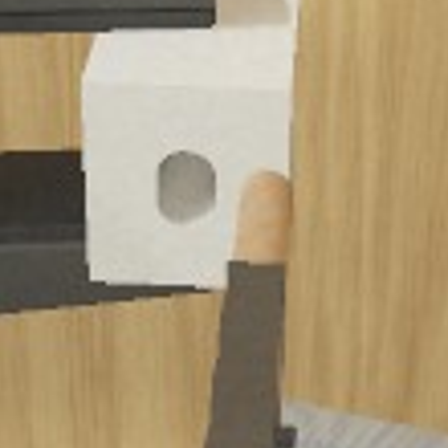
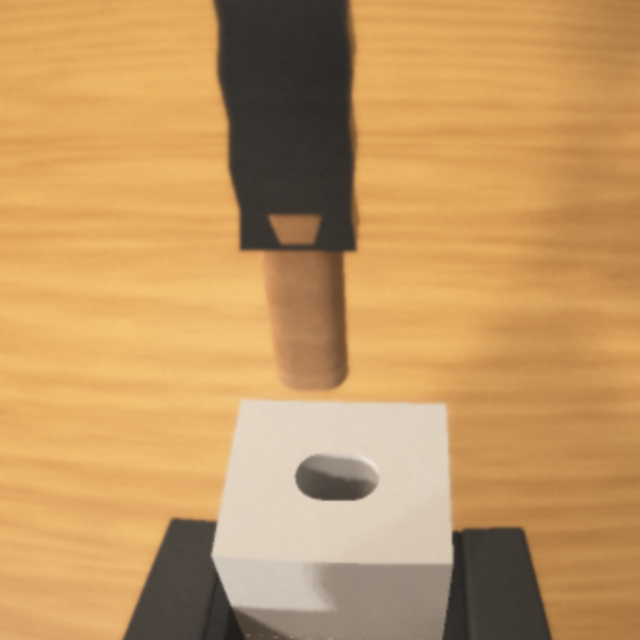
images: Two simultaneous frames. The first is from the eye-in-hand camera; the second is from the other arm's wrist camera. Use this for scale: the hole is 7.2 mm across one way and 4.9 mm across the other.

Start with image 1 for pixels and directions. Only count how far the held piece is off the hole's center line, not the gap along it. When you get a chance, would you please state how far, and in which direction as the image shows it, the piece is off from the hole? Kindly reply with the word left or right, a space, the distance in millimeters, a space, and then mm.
right 6.6 mm

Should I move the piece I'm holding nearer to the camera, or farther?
I should move it farther.
